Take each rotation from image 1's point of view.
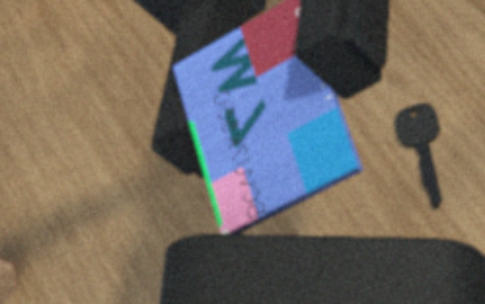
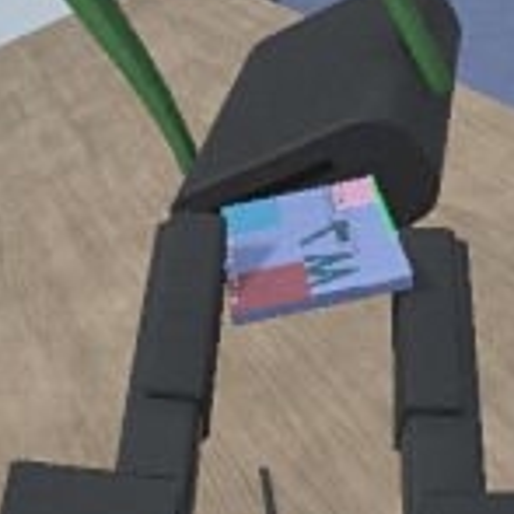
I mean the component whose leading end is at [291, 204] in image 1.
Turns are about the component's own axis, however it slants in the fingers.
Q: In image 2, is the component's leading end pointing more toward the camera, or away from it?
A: Away
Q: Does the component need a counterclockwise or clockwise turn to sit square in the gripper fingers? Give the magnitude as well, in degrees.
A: Counterclockwise, 14°
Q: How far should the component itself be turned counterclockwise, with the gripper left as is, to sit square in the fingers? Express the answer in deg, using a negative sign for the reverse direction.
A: 14
